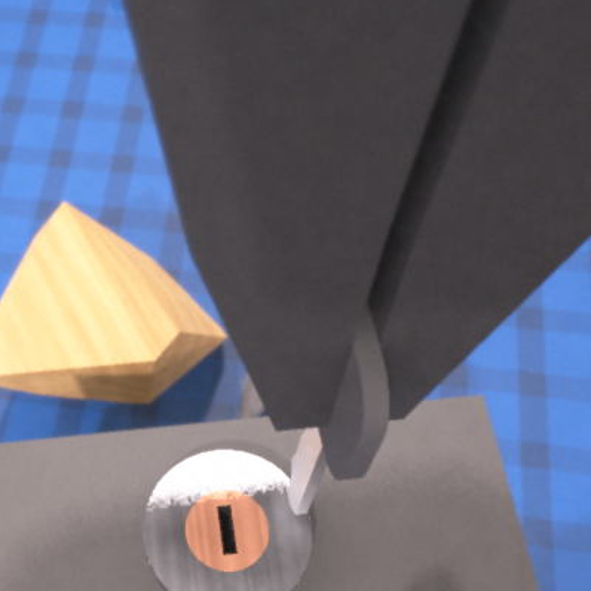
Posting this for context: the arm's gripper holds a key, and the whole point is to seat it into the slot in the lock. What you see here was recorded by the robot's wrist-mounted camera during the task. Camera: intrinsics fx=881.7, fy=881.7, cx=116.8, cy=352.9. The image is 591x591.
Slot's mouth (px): [227, 529]
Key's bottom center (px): [294, 498]
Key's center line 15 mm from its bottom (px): [307, 462]
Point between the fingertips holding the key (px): [331, 407]
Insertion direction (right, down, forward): [0.08, 0.44, 0.89]
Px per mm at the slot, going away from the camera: 5.9
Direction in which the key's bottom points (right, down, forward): [0.04, 0.51, 0.86]
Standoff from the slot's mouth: 0 mm
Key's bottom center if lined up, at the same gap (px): [227, 529]

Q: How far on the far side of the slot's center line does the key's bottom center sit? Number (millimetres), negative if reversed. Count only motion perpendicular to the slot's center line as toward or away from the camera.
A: 8

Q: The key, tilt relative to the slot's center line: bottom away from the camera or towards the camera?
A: Towards

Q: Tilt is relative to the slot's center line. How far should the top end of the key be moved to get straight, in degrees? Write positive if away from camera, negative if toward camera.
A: -4°

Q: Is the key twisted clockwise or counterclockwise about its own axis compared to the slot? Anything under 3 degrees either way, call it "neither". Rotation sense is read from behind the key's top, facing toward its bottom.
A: neither
